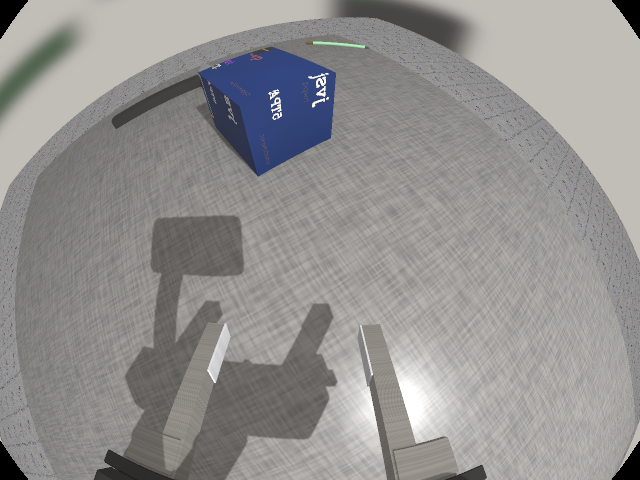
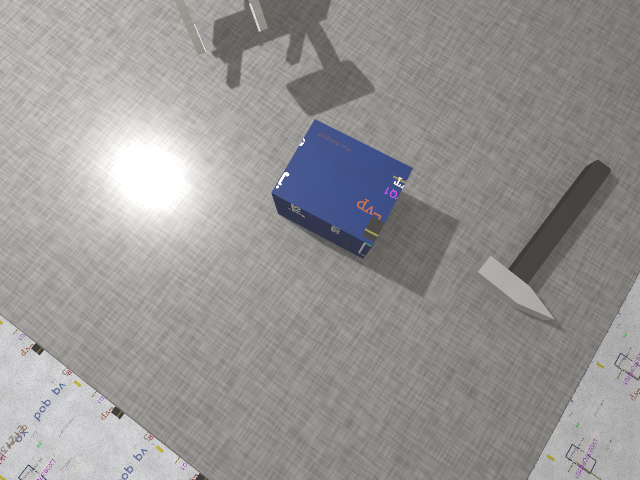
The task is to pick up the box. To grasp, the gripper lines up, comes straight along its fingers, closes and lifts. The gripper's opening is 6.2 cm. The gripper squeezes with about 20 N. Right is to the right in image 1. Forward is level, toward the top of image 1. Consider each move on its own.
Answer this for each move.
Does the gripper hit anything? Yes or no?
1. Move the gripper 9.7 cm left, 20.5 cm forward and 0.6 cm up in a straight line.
Yes
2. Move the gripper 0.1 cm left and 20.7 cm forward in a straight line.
Yes
